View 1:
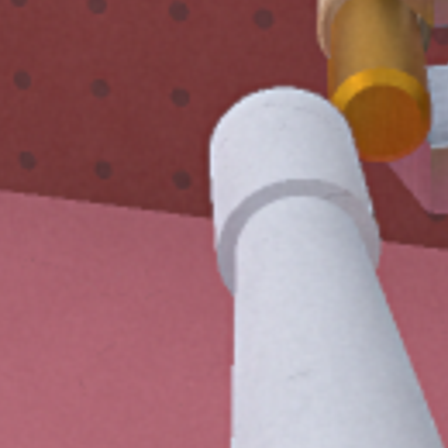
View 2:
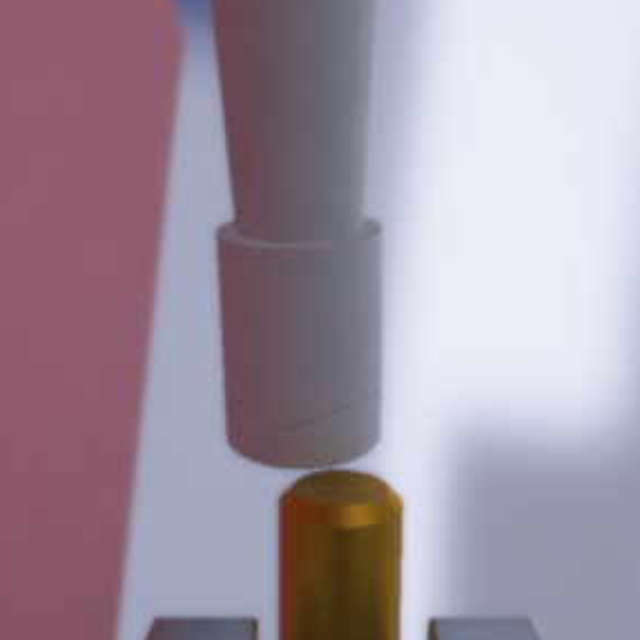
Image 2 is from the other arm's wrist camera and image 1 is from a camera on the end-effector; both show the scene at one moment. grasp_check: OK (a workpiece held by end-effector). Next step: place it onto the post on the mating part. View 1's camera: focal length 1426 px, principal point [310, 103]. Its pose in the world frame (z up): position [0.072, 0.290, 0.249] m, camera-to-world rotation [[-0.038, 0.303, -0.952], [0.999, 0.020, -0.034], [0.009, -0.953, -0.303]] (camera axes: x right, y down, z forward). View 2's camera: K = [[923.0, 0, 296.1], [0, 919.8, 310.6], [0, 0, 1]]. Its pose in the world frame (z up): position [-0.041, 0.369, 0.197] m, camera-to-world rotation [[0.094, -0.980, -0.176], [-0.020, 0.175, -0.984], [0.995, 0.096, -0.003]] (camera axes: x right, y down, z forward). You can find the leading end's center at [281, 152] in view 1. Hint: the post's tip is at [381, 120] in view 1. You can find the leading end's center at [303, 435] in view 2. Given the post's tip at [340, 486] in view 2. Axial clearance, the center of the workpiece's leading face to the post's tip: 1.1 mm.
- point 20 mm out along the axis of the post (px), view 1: [387, 208]
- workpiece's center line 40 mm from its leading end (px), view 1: [320, 374]
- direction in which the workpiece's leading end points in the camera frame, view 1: [-0.10, -0.41, 0.91]
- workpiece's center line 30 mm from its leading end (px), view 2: [296, 122]
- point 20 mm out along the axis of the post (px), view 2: [343, 256]
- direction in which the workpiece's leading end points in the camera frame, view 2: [0.02, 0.95, 0.31]
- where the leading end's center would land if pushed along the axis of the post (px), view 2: [303, 445]
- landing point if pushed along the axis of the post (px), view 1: [282, 148]
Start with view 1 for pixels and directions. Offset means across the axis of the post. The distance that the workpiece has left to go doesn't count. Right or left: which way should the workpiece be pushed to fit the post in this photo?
It should be pushed to the right.
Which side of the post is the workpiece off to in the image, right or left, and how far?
Left, 10.4 mm
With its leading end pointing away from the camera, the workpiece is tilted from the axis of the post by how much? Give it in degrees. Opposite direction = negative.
-1
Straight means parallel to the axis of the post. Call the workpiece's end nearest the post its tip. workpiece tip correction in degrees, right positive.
7
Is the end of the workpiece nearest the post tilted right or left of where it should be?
left
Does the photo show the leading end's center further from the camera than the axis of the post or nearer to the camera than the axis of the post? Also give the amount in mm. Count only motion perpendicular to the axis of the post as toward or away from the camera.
further, 3.3 mm
